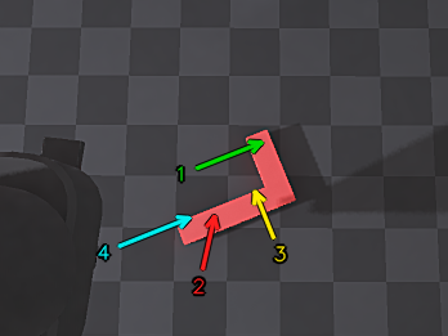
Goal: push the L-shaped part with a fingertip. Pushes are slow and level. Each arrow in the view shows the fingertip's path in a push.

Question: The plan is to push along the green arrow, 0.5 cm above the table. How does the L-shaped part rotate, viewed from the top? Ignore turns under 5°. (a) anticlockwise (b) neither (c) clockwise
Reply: c
